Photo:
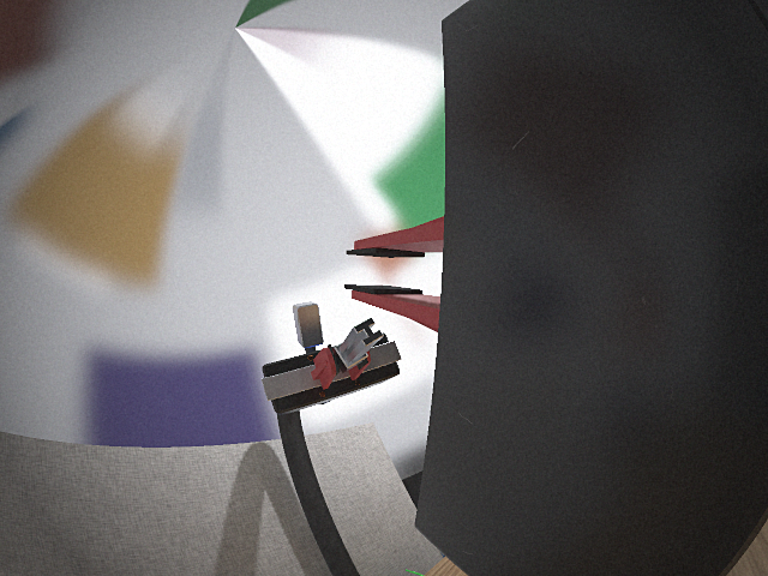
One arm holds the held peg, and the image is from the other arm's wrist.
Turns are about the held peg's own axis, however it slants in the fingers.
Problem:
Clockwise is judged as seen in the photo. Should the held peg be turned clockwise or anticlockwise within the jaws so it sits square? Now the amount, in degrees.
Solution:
Clockwise, 14 degrees
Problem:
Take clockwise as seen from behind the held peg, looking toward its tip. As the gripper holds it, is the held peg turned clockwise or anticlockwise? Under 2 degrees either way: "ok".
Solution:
Clockwise
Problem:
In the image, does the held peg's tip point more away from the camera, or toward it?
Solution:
Toward
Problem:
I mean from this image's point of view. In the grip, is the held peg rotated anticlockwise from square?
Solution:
Yes
